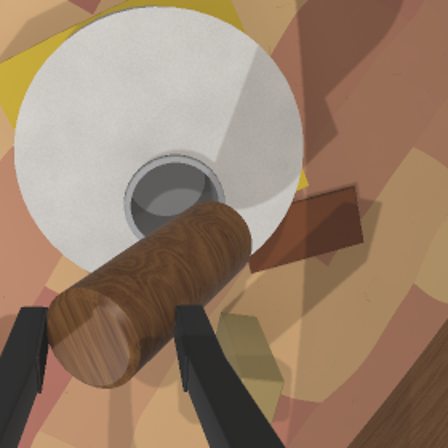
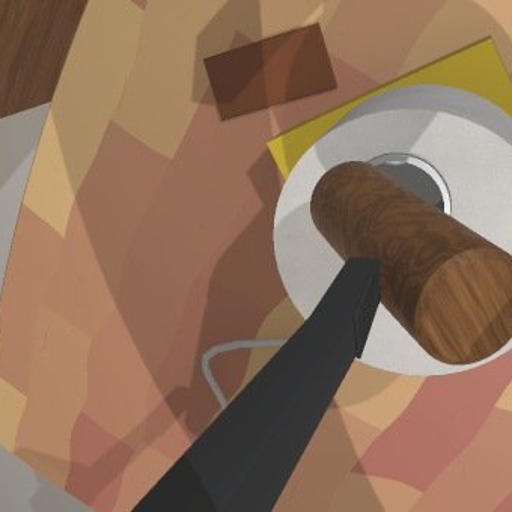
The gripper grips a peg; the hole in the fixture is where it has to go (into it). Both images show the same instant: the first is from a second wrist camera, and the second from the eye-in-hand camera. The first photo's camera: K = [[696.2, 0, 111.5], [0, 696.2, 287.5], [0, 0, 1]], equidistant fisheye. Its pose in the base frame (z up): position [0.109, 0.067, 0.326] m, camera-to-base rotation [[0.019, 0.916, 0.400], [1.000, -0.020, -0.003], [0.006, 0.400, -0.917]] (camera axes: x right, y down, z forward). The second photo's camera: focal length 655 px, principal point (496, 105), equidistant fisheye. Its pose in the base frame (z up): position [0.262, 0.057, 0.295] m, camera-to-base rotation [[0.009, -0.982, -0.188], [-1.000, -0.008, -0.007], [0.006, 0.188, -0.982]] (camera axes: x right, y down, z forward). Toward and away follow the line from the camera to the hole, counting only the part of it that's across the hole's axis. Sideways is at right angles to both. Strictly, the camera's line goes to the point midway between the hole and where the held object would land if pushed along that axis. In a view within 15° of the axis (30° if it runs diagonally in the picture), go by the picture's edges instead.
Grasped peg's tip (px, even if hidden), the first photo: (216, 238)
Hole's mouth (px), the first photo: (174, 205)
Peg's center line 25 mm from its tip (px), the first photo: (186, 262)
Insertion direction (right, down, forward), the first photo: [-0.01, -0.40, 0.92]
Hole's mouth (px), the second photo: (397, 206)
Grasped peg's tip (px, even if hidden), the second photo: (350, 202)
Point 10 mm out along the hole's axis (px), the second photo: (393, 216)
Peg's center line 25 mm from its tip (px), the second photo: (377, 225)
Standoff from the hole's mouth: 17 mm
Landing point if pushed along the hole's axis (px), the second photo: (360, 186)
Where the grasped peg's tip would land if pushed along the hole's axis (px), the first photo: (209, 223)
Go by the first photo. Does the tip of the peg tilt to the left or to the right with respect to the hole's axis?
Right
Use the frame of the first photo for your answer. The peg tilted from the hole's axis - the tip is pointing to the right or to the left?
Right
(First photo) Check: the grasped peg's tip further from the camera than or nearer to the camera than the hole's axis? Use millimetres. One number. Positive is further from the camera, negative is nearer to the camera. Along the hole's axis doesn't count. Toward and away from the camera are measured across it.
11
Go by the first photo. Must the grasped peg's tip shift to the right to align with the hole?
No
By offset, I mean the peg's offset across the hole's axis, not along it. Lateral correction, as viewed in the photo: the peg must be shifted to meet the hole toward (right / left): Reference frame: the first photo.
Left
